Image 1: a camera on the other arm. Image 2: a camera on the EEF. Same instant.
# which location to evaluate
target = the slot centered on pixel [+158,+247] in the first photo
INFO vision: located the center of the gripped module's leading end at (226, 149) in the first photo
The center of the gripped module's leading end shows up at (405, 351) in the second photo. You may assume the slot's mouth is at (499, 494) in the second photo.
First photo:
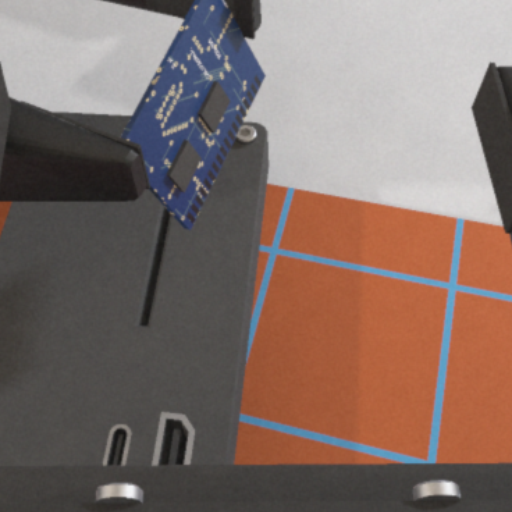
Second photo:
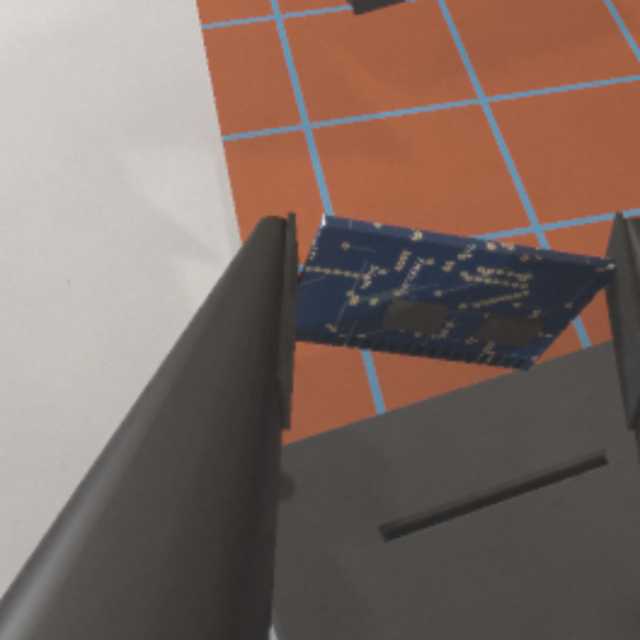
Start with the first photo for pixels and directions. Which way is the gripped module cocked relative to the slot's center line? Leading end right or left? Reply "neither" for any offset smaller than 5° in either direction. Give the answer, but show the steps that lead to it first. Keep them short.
Leading end at (226, 149)
30 mm back along its center line: (171, 70)
If it were straight, that would be at (216, 48)
The difference has a component of 48.5 px left
At about 5.35 px/mm, that's 48.5 / 5.35 = 9.1 mm
Its rear end leans asin(9.1 / 30) = 18° that way, so its leading end points right
=> Right
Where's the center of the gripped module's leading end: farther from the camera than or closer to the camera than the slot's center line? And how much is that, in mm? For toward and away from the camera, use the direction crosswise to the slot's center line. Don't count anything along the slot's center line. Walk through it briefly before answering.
The first photo: leading end at (226, 149), slot at (158, 247)
The second photo: leading end at (405, 351), slot at (499, 494)
Let g be the gap along the axis, d the offset away from the first photo's camera, and s the offset to the right in the first photo
s ≈ 18.1 mm
In the first photo it looks 16.9 mm out along the axis: 0.56 g + 0.83 d - 0.07 s = 16.9
In the second photo it looks 18.4 mm out along the axis: 0.49 g - 0.65 d + 0.58 s = 18.4
Solving: g = 23.8 mm, d = 5.8 mm
=> 5.8 mm farther
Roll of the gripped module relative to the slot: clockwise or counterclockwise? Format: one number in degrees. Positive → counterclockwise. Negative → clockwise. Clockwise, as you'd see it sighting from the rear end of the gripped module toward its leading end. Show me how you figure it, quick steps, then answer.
Across its leading end, its midline runs from (187, 229) to (262, 76)
Matched to the slot, that would run from (218, 232) to (234, 75)
So it's rolled about 21° clockwise
=> -21
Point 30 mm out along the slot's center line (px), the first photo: (141, 165)
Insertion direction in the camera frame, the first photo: [0.08, 0.66, 0.75]
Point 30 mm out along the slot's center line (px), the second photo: (516, 389)
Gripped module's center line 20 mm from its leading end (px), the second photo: (444, 290)
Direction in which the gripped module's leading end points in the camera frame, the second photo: [-0.26, 0.46, 0.85]
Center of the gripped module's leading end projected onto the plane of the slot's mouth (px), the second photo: (403, 435)
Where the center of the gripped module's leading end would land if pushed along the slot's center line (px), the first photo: (232, 214)
